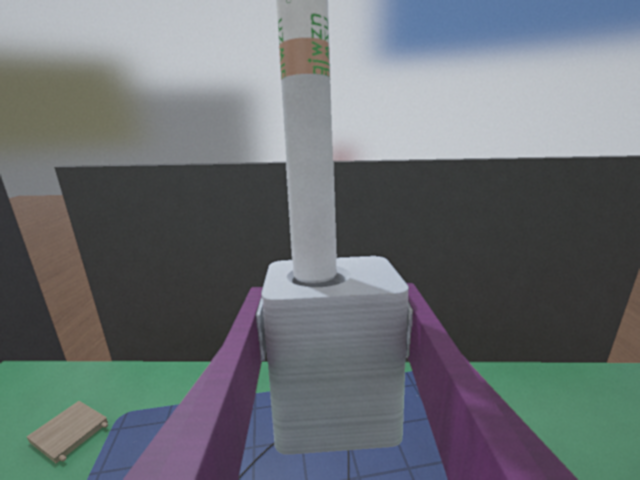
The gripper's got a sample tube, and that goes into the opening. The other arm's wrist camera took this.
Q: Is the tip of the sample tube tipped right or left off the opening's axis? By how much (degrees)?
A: right, 0.5 degrees

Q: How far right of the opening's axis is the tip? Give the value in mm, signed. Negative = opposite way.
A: -1.0

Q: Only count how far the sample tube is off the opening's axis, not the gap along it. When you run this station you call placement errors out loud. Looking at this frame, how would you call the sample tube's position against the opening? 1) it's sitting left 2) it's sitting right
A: 1

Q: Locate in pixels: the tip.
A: [315, 275]

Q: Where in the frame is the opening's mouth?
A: [318, 274]

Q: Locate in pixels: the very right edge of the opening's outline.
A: [345, 273]

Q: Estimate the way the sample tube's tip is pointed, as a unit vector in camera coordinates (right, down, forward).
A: [0.04, 0.97, 0.23]

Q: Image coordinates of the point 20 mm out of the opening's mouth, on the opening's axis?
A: [316, 211]

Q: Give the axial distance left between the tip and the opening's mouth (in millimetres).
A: 0.3 mm

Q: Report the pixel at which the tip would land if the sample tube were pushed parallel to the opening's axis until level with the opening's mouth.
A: [315, 276]

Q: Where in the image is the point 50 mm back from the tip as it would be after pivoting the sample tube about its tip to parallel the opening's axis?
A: [308, 101]
